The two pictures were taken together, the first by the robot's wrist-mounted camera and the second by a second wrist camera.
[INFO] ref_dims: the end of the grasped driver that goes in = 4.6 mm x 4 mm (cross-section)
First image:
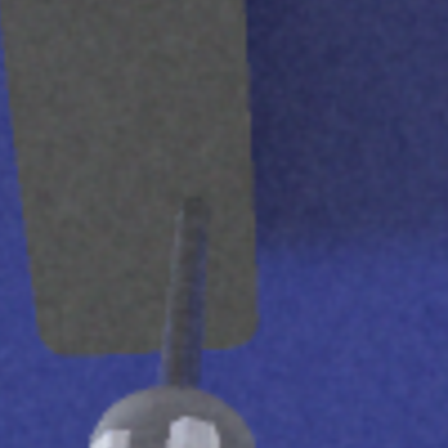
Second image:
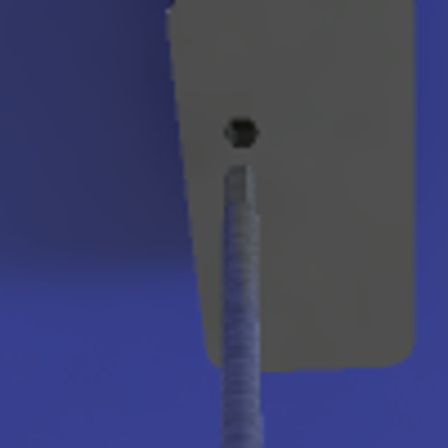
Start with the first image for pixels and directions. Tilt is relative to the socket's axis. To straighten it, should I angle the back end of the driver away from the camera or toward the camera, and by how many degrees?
Away from the camera, 2 degrees
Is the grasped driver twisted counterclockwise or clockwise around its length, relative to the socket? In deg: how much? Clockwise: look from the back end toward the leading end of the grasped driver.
Unclear from this view: somewhere between 6 deg clockwise and 32 deg counterclockwise. A closer look or another angle would help.
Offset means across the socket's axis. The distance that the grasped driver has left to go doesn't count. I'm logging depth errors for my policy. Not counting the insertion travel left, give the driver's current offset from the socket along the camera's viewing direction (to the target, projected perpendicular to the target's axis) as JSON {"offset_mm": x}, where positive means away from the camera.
{"offset_mm": -3.7}
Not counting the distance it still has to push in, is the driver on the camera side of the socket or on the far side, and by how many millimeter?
On the camera side, 3.7 mm.
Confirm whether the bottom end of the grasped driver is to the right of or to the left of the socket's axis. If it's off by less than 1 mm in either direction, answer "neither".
neither
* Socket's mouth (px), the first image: (193, 216)
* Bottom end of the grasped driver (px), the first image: (194, 209)
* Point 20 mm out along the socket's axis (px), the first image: (192, 276)
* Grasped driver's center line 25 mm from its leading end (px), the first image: (187, 283)
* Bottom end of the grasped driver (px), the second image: (239, 175)
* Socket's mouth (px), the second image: (241, 133)
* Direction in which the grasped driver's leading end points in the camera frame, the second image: [-0.05, -0.68, 0.73]
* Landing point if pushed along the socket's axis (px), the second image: (240, 155)
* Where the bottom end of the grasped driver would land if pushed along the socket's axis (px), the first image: (194, 193)
